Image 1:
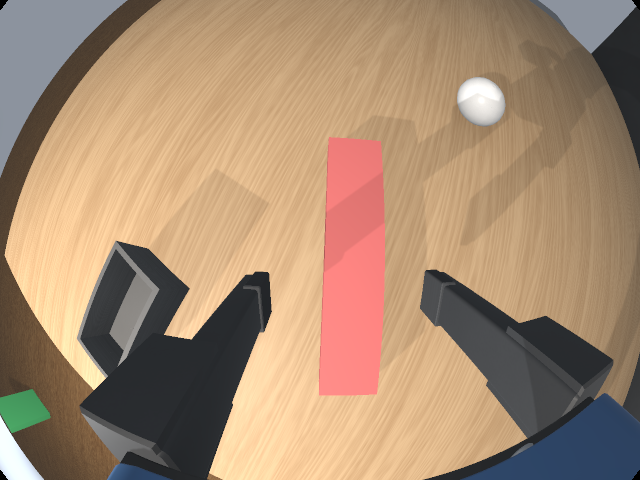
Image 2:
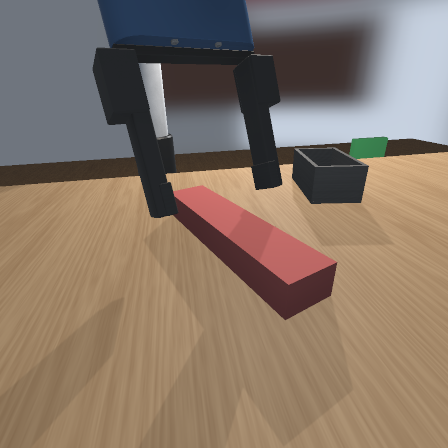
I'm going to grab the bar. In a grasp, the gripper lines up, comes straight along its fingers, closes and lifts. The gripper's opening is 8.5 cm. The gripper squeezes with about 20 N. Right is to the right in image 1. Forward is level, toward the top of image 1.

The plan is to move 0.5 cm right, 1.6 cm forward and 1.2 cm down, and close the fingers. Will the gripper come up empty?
No

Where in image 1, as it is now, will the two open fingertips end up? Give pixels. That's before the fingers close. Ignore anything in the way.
[282, 265] and [420, 263]

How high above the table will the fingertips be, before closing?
1.9 cm

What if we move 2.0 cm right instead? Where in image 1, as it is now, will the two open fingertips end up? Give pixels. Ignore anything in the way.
[308, 293] and [451, 288]

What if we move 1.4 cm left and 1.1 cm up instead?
[240, 292] and [406, 292]

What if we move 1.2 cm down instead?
[274, 292] and [414, 289]

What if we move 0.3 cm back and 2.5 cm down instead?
[277, 295] and [406, 293]

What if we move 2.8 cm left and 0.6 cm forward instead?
[222, 279] and [375, 280]

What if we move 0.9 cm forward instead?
[270, 277] and [421, 275]
